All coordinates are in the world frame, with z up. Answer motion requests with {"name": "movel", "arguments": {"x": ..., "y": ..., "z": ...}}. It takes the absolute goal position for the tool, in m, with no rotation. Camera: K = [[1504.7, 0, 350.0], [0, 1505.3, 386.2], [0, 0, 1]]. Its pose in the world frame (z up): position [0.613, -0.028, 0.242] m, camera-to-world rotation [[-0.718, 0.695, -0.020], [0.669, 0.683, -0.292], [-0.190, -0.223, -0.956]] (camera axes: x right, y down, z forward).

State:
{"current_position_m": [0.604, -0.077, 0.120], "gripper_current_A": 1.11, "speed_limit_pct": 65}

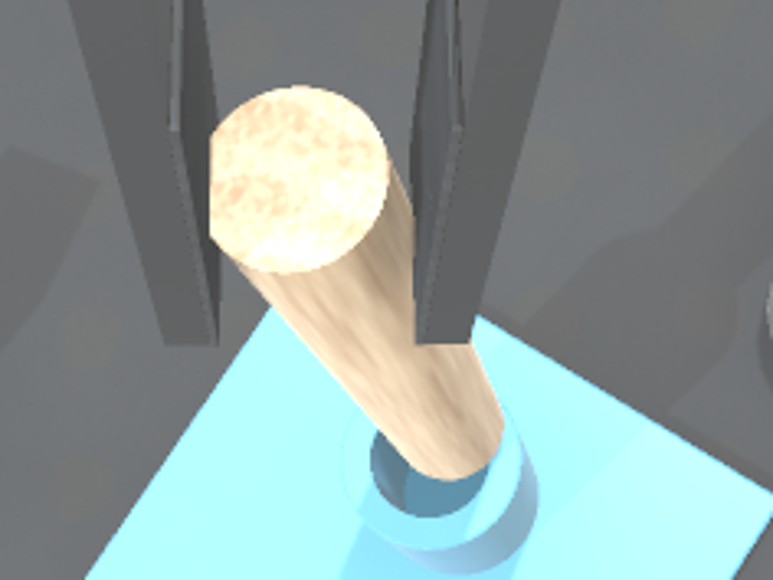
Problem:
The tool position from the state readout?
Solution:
[0.604, -0.077, 0.120]

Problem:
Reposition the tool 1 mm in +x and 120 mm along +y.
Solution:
{"name": "movel", "arguments": {"x": 0.605, "y": 0.043, "z": 0.120}}

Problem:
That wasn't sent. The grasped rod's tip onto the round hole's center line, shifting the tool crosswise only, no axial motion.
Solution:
{"name": "movel", "arguments": {"x": 0.609, "y": -0.076, "z": 0.120}}
